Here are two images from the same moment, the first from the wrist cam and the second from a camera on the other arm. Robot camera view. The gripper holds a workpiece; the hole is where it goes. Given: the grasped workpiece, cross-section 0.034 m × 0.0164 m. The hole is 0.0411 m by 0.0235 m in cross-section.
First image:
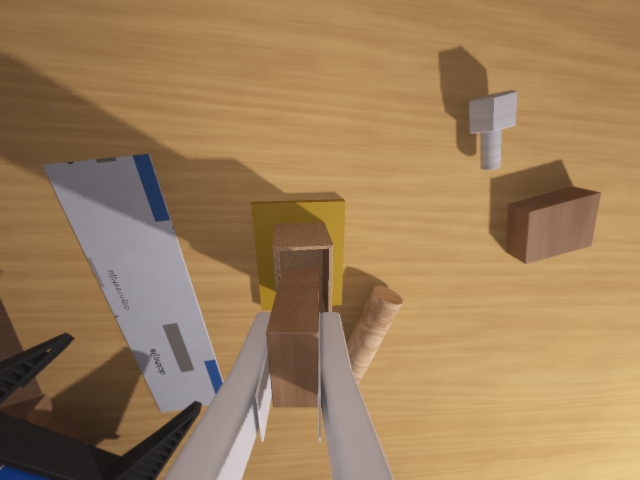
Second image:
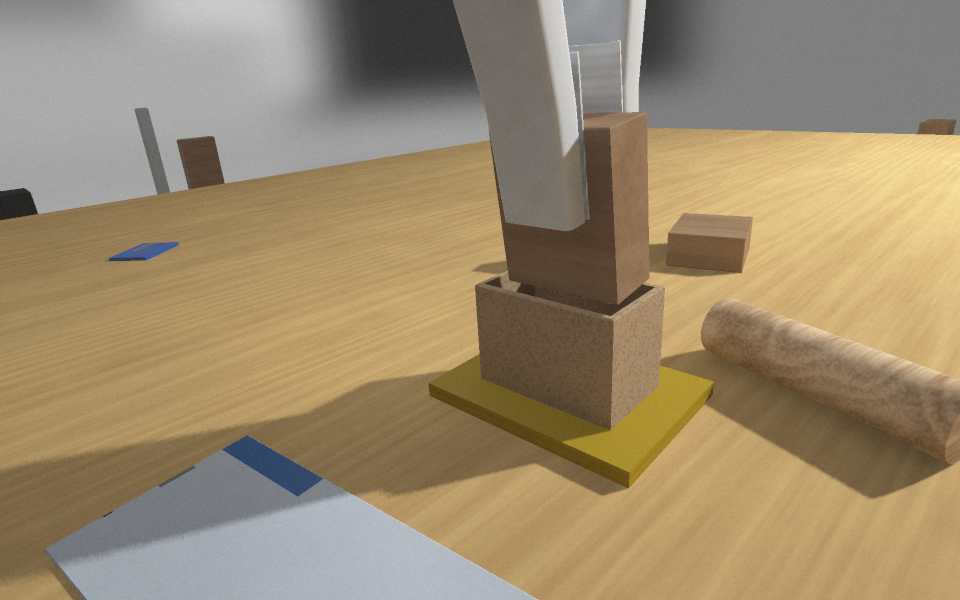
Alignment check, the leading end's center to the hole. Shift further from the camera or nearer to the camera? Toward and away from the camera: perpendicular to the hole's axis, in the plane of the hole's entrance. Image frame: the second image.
further
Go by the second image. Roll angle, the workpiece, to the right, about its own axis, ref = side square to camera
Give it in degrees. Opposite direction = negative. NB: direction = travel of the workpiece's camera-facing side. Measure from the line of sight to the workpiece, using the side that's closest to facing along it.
-35
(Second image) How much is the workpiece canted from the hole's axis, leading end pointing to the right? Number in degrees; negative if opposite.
+4
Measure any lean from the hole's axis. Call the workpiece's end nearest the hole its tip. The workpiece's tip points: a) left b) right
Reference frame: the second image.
b
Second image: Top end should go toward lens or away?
away
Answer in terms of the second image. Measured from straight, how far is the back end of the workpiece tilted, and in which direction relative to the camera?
5°, toward the camera
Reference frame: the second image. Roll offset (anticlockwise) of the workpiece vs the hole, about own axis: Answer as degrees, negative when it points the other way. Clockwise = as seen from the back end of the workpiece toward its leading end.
0
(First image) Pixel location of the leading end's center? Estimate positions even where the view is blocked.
(301, 299)
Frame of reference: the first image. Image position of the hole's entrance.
(304, 288)
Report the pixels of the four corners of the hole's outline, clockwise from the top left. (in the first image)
(276, 251), (329, 248), (328, 321), (281, 324)
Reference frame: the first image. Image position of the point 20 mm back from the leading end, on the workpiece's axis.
(298, 328)
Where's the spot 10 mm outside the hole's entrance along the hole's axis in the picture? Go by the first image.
(305, 301)
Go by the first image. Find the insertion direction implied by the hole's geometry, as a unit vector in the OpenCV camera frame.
[-0.12, -0.39, 0.91]
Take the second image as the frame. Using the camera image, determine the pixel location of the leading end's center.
(576, 280)
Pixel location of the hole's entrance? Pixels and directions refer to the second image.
(567, 285)
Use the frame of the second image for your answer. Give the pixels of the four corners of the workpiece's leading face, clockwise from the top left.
(511, 281), (544, 260), (647, 279), (617, 305)
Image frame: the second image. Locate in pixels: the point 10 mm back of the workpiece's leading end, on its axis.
(574, 246)
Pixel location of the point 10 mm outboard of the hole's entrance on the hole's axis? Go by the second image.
(566, 250)
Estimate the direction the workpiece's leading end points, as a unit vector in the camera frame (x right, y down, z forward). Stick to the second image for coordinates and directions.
[0.14, 0.89, 0.44]
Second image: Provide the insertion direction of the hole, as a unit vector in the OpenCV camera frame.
[0.06, 0.93, 0.36]
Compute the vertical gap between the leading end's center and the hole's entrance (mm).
2.7
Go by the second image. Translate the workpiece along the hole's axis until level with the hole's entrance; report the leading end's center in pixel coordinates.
(576, 289)
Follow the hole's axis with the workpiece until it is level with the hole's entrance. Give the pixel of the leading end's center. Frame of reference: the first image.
(301, 296)
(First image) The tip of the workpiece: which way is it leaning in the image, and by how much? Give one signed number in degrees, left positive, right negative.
-7°
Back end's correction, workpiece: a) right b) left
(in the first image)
a
